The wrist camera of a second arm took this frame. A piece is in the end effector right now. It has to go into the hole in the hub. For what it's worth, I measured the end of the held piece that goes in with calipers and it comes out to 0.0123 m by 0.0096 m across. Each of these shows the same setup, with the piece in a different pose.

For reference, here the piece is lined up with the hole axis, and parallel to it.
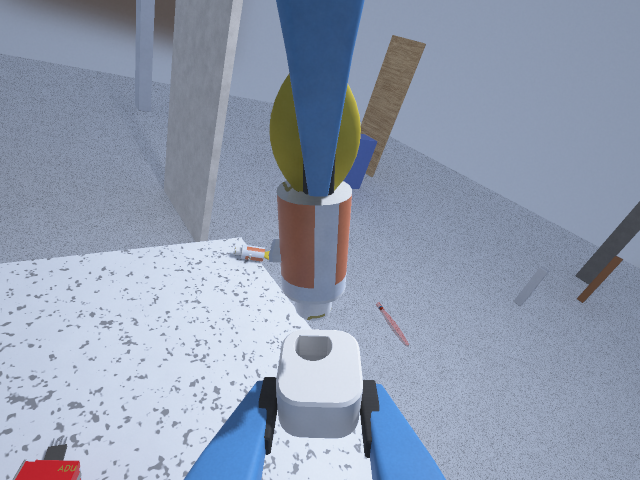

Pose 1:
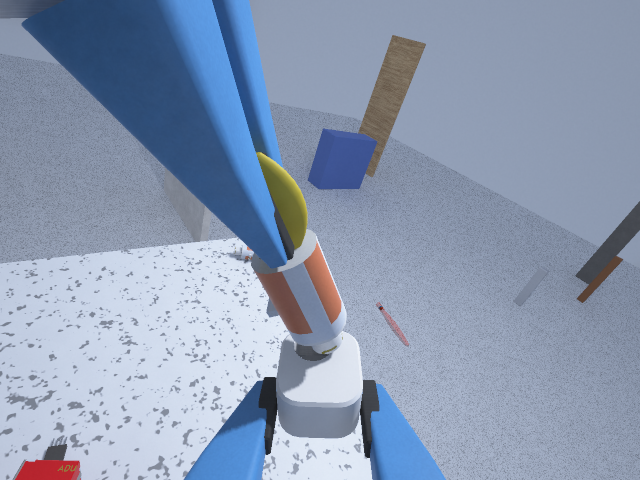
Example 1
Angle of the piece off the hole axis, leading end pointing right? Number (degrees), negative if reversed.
19
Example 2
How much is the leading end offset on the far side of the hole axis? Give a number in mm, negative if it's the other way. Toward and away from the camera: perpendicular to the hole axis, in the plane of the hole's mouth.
0.3
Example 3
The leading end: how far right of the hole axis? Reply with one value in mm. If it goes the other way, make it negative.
5.2
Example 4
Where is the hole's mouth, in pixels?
(313, 345)
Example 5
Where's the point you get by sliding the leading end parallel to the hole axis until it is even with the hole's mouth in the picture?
(327, 344)
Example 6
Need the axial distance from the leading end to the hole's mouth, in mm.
2.3

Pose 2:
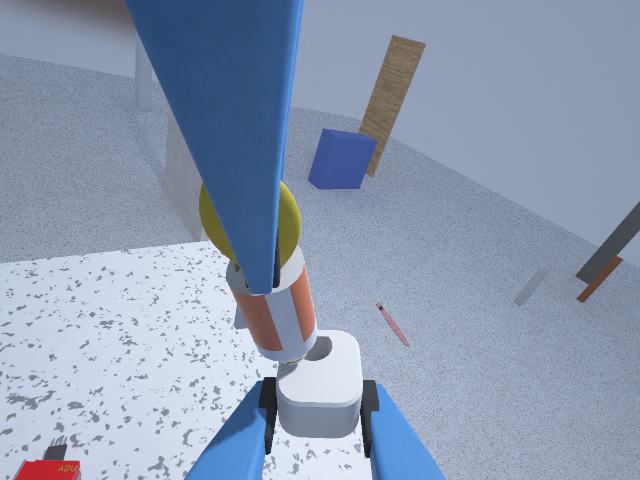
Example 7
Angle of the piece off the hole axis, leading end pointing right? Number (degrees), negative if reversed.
7
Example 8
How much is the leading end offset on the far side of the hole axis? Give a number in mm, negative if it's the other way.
-4.5
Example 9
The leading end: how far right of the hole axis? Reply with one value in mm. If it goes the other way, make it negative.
-7.8
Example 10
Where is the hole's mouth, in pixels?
(313, 345)
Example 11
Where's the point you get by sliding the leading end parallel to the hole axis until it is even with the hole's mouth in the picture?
(291, 355)
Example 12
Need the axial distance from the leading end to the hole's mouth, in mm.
3.4

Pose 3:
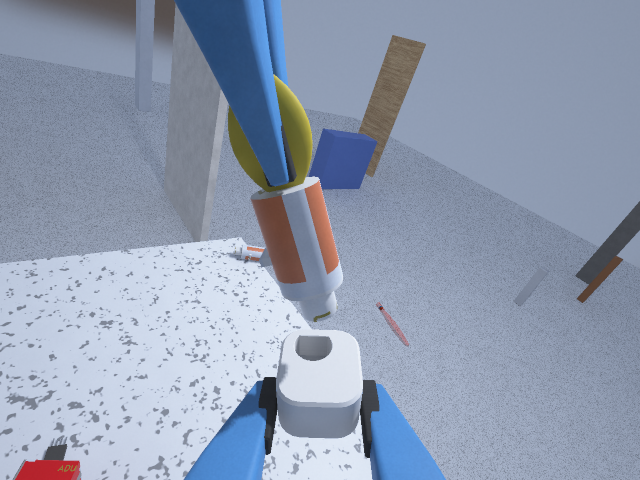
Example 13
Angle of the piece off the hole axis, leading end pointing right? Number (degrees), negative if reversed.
15
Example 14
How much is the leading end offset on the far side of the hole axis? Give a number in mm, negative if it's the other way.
-1.4
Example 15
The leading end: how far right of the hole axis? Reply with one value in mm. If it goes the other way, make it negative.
2.4
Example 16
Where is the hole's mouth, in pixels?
(313, 345)
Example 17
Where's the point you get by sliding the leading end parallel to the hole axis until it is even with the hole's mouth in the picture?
(319, 348)
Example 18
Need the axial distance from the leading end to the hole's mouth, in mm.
18.1

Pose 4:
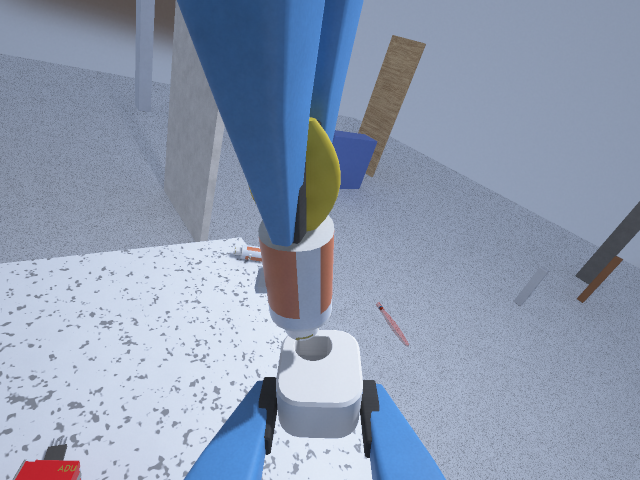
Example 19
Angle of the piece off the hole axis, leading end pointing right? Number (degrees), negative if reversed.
1
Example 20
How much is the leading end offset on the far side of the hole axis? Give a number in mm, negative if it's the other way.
-0.2
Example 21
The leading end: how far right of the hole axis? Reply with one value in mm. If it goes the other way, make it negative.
-4.0
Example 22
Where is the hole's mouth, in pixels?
(313, 345)
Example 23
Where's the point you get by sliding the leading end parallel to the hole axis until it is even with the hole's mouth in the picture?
(302, 345)
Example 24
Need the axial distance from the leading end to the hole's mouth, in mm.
9.6

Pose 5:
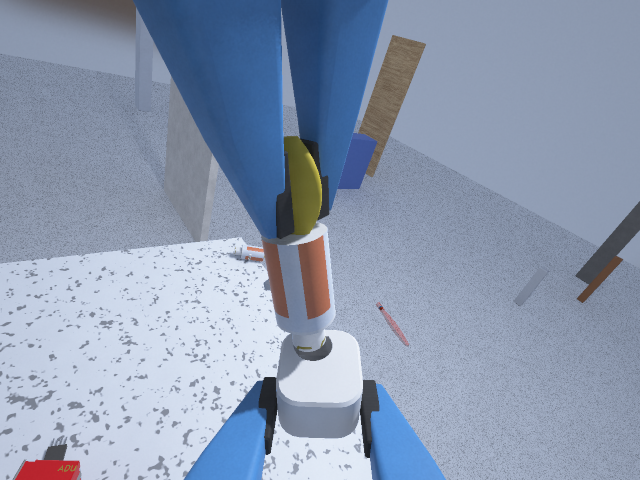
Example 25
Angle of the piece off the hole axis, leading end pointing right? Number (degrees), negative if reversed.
6
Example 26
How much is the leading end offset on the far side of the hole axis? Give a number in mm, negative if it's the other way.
0.8
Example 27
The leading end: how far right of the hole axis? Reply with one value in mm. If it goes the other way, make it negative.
-1.3
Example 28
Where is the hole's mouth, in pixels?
(313, 345)
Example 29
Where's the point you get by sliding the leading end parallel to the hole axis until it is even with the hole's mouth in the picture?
(309, 343)
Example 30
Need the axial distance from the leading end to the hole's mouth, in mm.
1.2

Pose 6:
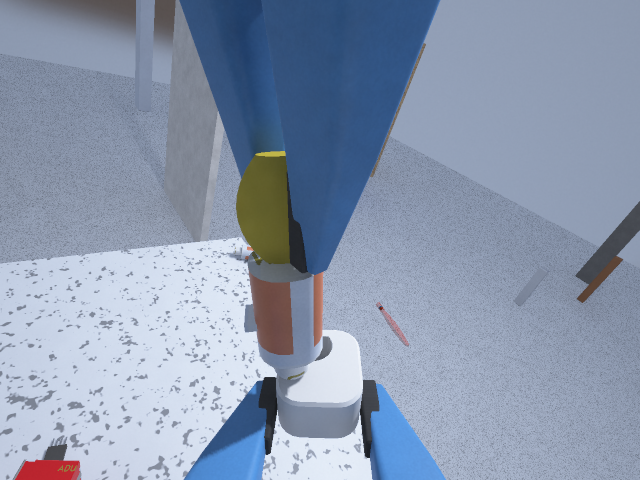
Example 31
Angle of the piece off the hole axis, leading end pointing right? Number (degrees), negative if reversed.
1
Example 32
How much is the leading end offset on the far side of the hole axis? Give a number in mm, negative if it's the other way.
-9.6
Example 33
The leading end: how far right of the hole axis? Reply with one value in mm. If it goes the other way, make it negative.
-7.6
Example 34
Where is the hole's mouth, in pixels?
(313, 345)
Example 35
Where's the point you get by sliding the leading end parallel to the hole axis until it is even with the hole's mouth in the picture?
(291, 367)
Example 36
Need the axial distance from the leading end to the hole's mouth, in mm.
1.5

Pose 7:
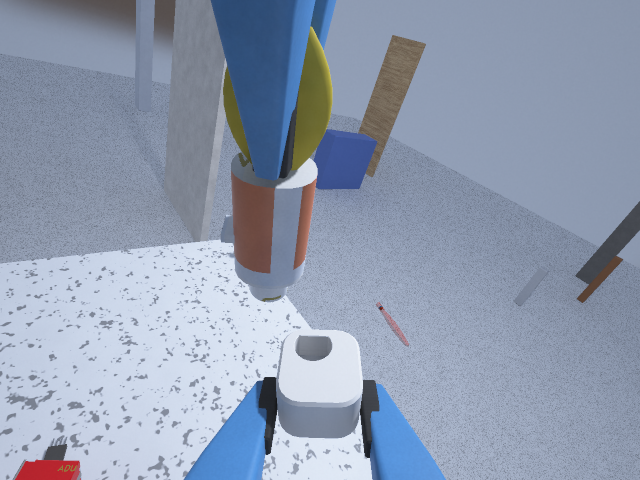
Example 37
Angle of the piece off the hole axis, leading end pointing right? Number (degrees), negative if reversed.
-6
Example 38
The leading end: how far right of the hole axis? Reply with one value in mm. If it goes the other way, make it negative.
-14.5
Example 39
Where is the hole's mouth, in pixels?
(313, 345)
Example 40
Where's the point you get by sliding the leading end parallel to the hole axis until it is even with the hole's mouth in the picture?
(273, 347)
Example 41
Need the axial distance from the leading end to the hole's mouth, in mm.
27.7
